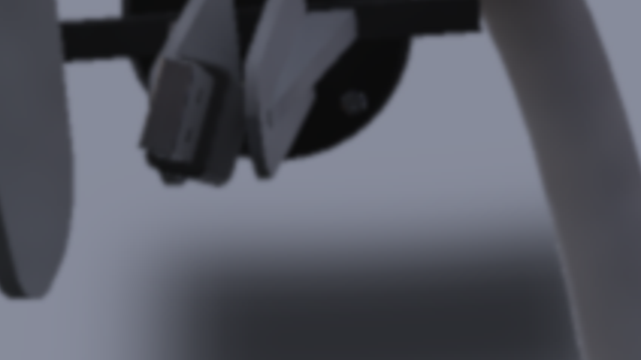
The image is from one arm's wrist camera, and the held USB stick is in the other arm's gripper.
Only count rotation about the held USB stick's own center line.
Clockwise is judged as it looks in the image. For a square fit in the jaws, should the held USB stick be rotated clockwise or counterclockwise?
counterclockwise
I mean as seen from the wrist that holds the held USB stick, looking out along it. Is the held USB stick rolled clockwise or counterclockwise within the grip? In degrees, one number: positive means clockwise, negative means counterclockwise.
-19
